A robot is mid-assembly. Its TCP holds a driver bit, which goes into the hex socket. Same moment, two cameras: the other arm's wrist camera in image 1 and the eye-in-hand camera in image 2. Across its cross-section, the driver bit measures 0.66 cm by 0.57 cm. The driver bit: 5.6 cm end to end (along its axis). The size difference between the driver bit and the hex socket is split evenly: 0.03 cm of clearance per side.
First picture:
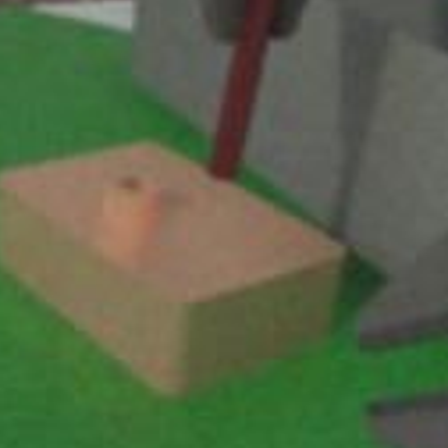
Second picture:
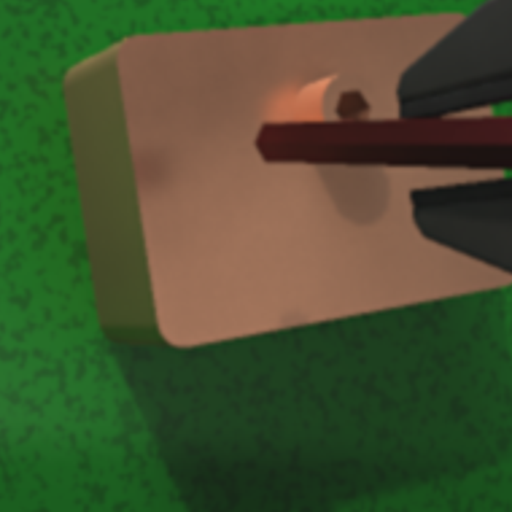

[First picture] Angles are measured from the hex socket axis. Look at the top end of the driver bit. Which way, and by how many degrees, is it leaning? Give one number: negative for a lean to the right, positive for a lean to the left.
-7°
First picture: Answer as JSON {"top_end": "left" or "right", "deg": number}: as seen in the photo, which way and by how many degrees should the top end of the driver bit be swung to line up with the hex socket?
{"top_end": "left", "deg": 7}
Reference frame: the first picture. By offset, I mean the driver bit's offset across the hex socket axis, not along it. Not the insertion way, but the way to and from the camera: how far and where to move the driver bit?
14.6 mm farther from the camera
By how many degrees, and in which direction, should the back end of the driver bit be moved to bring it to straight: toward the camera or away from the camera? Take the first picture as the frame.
4°, toward the camera
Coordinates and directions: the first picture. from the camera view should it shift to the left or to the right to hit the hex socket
to the left
